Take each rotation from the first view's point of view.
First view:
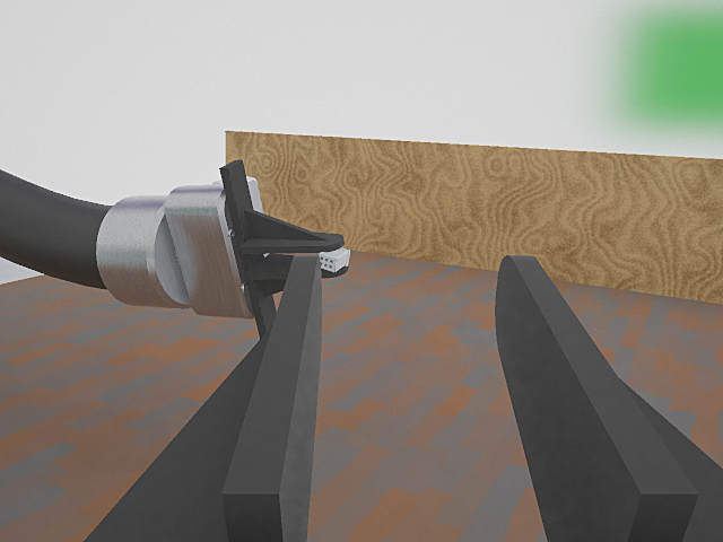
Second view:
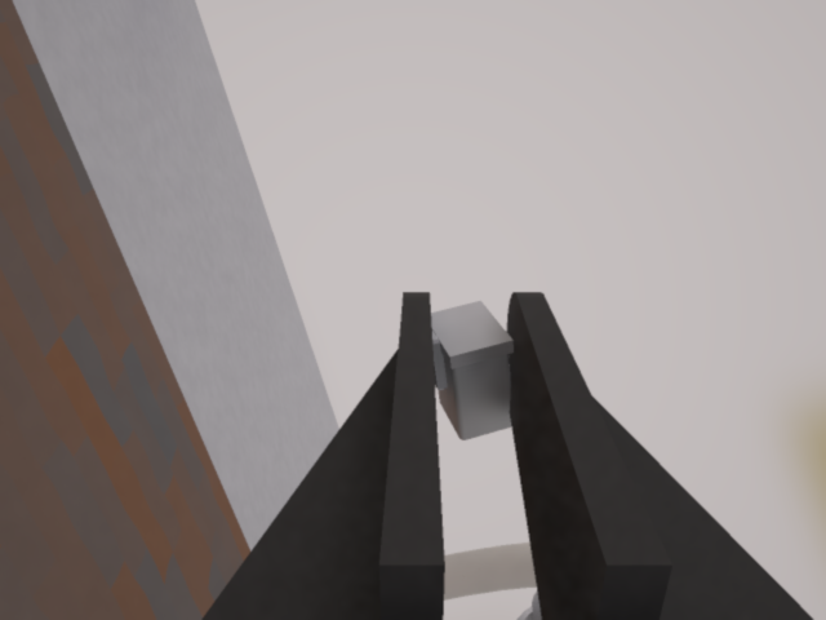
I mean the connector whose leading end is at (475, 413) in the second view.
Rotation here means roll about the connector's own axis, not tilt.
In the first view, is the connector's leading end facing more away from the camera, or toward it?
toward
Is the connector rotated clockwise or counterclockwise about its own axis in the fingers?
clockwise
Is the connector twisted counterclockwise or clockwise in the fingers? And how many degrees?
clockwise, 16°
